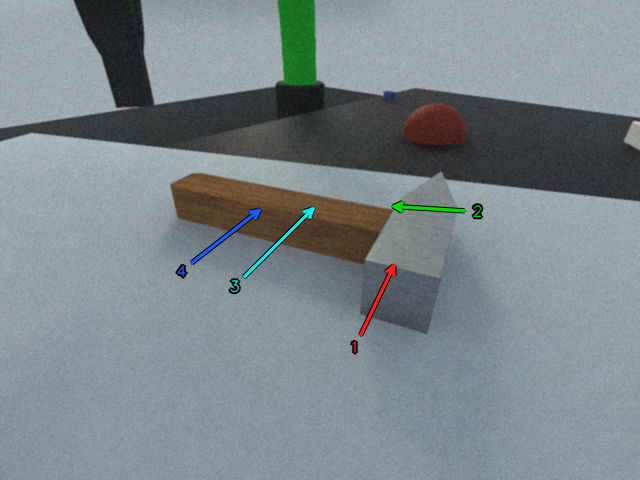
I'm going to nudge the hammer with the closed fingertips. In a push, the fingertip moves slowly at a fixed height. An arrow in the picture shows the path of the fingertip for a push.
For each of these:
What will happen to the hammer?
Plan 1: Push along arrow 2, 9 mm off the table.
It slides, and turns counterclockwise by about 30° (seen from above).
